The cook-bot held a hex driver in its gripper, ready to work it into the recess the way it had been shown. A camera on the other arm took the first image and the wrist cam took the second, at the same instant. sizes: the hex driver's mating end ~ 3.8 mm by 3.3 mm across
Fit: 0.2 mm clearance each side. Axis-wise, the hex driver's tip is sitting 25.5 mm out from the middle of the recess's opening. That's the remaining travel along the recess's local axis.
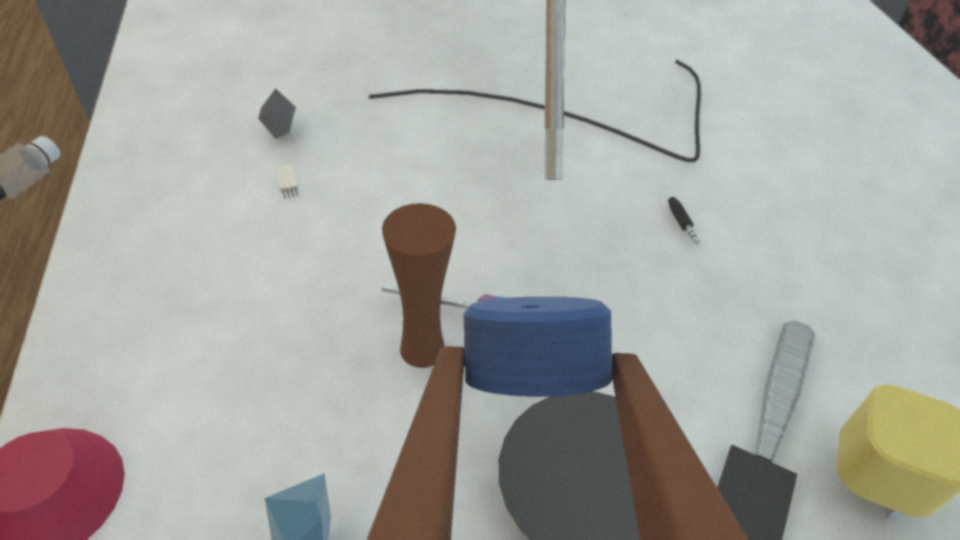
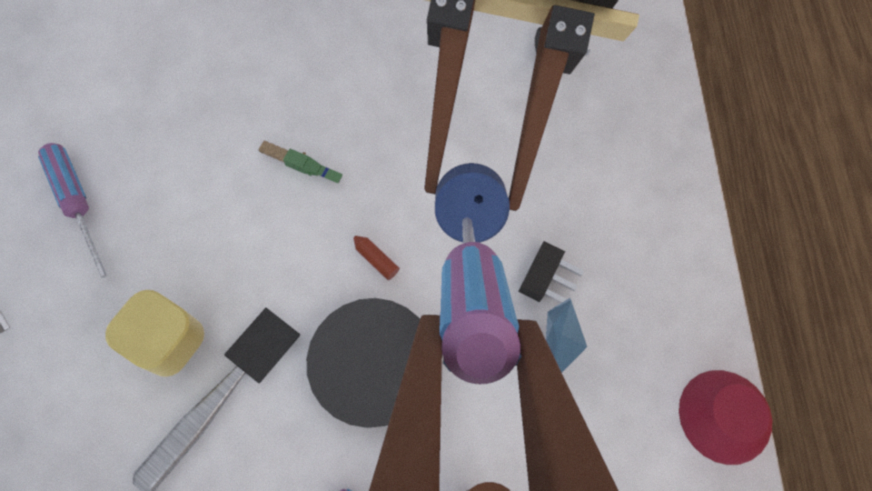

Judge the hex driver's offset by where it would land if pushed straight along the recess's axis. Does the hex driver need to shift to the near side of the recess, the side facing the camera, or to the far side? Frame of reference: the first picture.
near
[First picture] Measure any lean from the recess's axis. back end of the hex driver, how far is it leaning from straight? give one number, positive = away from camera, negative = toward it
-7°
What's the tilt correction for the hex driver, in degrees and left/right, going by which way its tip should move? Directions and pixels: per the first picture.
2° right
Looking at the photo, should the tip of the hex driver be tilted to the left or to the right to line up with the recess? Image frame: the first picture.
To the right.
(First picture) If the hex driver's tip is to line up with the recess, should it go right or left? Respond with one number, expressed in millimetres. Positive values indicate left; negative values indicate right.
5.2
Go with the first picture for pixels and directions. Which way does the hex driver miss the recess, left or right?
right
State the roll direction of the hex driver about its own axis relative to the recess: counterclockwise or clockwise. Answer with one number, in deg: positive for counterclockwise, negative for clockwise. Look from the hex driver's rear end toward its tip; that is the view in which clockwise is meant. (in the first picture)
2
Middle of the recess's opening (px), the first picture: (530, 306)
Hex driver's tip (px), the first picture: (553, 179)
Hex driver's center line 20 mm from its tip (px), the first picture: (554, 77)
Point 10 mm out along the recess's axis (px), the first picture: (529, 257)
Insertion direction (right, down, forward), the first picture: [0.02, 1.00, 0.07]
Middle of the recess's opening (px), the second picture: (478, 199)
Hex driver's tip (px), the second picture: (467, 221)
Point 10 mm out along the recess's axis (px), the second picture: (479, 207)
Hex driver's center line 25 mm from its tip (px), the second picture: (469, 240)
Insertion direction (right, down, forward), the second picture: [0.02, -0.40, 0.92]
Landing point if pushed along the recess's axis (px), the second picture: (465, 199)
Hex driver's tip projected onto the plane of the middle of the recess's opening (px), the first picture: (555, 305)
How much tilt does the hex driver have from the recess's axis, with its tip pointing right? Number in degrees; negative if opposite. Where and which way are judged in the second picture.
-1
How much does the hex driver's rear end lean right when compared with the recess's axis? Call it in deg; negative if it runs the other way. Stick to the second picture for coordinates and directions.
1
